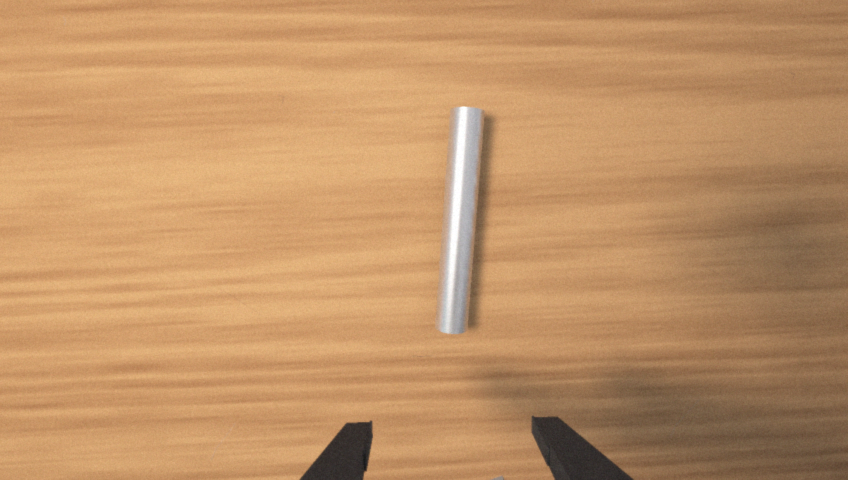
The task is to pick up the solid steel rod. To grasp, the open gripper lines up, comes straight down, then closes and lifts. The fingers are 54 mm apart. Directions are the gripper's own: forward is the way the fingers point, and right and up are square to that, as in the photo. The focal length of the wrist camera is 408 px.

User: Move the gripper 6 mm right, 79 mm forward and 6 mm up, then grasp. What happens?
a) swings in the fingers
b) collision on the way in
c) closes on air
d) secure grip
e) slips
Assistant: e

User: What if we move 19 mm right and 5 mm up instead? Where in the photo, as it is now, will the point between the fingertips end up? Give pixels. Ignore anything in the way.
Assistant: [508, 411]

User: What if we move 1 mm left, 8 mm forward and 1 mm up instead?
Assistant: [447, 411]
